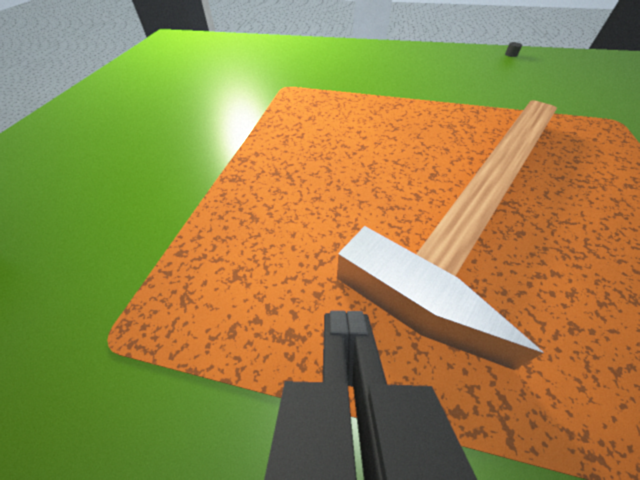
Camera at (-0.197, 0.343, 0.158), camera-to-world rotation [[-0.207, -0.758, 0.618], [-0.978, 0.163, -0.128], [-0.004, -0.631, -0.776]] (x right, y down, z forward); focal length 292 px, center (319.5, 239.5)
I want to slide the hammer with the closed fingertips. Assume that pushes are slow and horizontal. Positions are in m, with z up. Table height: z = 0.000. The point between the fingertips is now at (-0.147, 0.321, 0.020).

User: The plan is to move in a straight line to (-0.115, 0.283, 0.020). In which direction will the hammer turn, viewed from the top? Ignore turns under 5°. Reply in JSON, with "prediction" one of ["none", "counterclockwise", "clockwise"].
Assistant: {"prediction": "clockwise"}

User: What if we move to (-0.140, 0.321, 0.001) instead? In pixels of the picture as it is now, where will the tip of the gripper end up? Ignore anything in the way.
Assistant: (339, 335)

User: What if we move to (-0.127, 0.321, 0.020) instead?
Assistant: (335, 299)
